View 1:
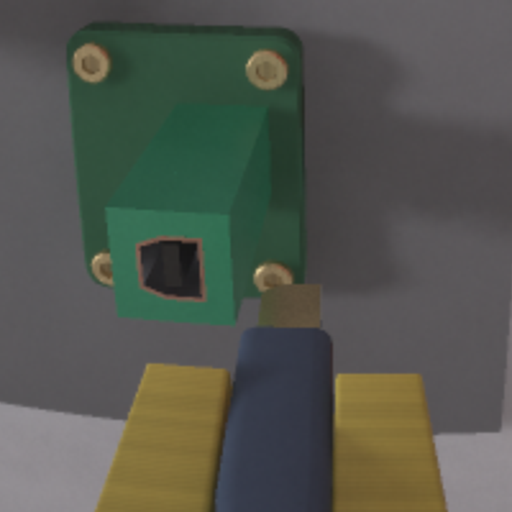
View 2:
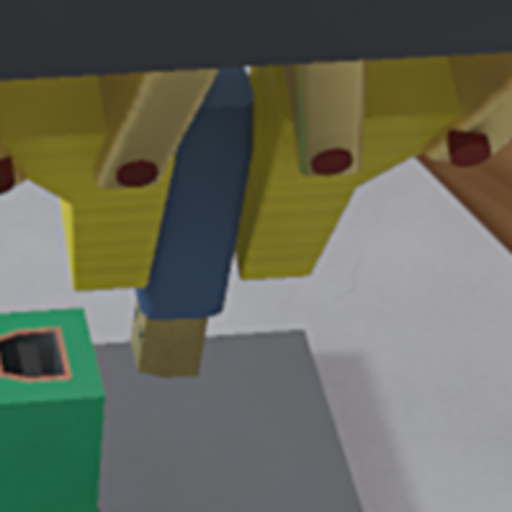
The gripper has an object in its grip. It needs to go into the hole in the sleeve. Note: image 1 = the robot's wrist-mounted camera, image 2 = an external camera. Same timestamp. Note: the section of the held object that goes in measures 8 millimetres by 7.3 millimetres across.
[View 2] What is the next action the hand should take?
Swing the object's tail end 3° left and 4° farther from the camera, pivoting on its tip. Shift the object 16.2 mm left and 0.7 mm farther from the camera. Then guide it straight in.
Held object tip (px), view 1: (292,308)
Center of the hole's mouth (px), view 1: (170,268)
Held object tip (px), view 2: (163,355)
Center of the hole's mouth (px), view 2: (30,355)
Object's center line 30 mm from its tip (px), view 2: (193,168)
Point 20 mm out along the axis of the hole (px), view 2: (35,226)
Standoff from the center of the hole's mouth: 2.0 mm
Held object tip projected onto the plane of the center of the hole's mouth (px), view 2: (162,367)
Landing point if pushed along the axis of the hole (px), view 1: (293,300)
